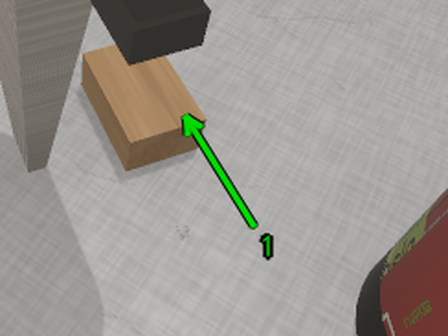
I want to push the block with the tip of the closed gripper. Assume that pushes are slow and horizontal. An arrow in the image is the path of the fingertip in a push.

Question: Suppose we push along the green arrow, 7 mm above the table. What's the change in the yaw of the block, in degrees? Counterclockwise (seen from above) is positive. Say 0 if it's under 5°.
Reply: 18
